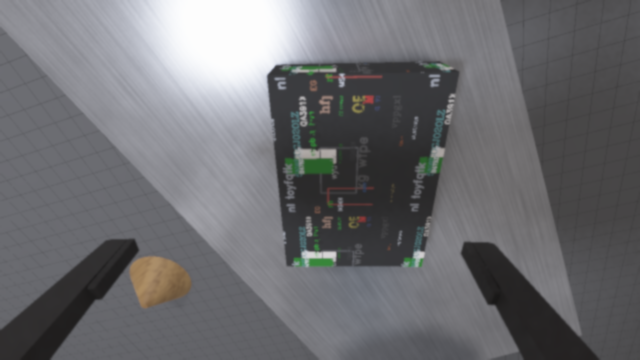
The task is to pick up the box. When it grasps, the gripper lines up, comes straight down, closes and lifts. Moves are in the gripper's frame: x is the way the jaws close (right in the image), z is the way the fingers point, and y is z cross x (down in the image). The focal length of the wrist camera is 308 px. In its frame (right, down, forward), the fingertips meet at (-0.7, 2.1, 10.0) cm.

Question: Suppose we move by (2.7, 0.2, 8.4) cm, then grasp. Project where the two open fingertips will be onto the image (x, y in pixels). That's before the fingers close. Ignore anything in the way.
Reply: (266, 147) and (454, 147)

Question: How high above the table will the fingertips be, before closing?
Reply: 0.4 cm

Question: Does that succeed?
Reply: Yes.
